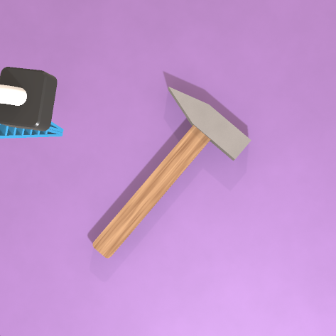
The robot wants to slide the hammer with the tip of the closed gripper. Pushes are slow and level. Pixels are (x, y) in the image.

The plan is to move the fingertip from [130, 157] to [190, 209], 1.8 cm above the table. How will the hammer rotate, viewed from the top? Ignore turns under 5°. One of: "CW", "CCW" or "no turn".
CCW
